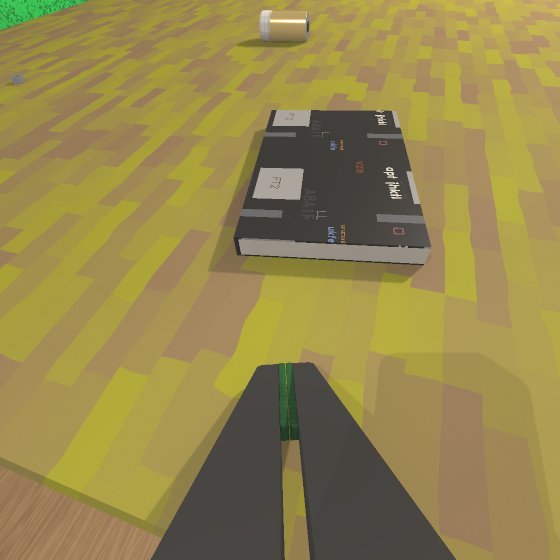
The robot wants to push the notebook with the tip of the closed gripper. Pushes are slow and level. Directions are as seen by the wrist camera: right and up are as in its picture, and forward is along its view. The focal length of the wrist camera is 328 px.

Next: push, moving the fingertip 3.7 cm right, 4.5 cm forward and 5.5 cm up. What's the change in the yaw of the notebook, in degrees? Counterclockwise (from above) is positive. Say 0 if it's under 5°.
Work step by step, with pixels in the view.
The push goes from (285, 368) to (363, 225).
In the view, it goes mostly up.
The center of mass is at (330, 170).
The push's line passes right of the center of mass.
Pushing up, right of the center of mass, turns it counterclockwise.
Answer: 9
